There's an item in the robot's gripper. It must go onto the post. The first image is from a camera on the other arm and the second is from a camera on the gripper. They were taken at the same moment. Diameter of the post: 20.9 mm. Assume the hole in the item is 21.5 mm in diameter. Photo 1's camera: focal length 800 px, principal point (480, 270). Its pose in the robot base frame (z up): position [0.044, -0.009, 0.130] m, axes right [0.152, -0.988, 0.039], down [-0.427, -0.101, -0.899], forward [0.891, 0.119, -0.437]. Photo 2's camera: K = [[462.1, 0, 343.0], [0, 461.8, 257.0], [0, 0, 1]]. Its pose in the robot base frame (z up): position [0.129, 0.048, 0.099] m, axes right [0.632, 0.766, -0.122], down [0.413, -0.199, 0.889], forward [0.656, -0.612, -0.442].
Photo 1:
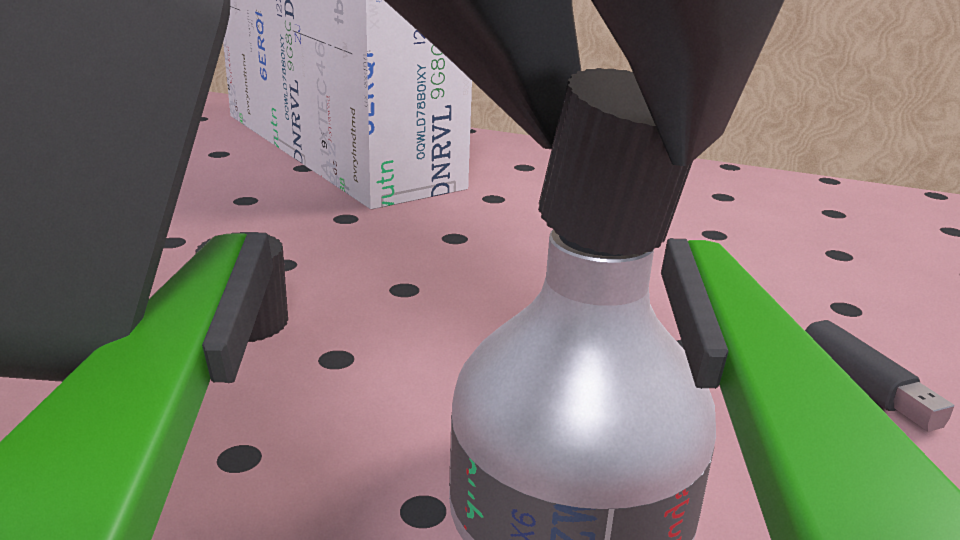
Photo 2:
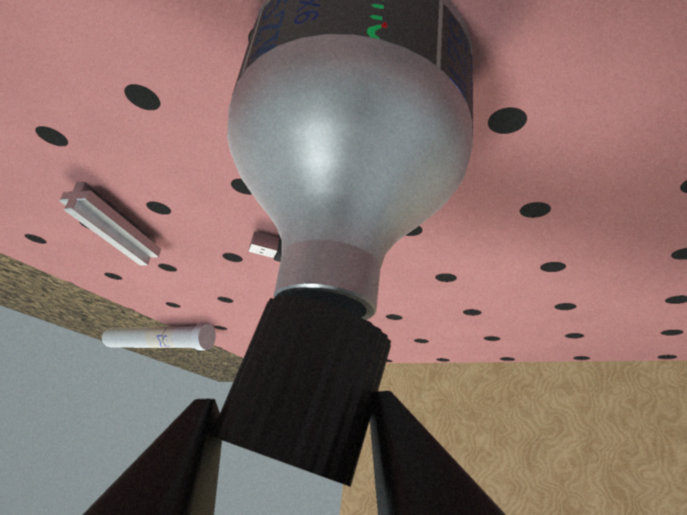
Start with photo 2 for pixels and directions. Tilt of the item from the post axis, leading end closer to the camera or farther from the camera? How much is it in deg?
1.0° closer

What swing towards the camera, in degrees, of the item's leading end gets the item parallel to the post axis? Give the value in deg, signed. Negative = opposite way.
-1.0

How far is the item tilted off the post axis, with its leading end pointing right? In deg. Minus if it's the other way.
11.0

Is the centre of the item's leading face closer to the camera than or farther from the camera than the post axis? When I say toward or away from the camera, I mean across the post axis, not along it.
farther

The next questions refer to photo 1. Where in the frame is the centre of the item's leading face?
(602, 218)

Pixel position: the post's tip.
(601, 238)

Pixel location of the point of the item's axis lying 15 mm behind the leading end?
(622, 150)

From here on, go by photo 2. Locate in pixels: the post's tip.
(324, 306)

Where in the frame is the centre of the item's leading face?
(328, 325)

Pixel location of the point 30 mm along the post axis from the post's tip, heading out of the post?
(300, 470)

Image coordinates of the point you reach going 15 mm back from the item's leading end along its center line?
(302, 399)

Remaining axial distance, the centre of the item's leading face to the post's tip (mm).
3.5 mm

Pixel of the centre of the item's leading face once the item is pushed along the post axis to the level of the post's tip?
(330, 309)

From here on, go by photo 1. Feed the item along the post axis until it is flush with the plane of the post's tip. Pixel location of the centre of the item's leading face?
(600, 234)
